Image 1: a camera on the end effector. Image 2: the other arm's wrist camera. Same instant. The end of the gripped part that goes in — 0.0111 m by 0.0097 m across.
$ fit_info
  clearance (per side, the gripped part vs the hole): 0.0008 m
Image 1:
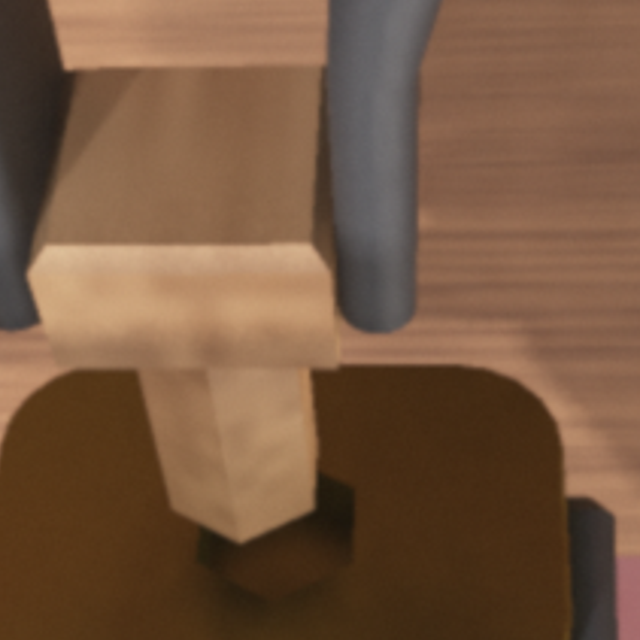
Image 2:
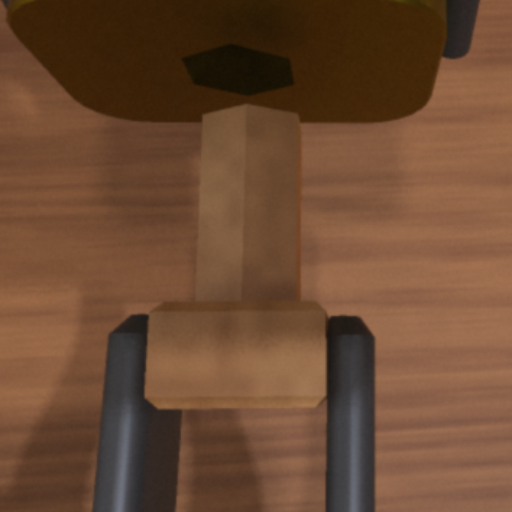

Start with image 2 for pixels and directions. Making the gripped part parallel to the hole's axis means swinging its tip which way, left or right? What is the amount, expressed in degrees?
right, 1°
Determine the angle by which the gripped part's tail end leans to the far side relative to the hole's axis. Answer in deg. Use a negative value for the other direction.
1
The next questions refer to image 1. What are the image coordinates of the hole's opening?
[276, 524]
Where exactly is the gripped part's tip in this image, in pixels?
[245, 476]
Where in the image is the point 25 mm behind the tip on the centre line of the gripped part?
[198, 205]
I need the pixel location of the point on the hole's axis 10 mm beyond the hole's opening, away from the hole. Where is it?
[265, 441]
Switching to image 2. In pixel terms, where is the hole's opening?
[239, 71]
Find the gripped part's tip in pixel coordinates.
[253, 123]
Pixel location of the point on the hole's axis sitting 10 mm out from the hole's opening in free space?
[235, 160]
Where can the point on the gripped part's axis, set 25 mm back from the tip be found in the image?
[248, 366]
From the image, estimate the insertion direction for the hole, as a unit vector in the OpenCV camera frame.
[0.01, -0.97, 0.26]
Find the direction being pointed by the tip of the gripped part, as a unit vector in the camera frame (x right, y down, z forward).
[-0.01, -0.97, 0.24]
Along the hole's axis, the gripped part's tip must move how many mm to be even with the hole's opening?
5.9 mm
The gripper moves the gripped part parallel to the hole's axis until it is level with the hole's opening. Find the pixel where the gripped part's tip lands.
[256, 72]
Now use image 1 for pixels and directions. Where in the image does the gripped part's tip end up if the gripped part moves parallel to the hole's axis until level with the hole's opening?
[252, 523]
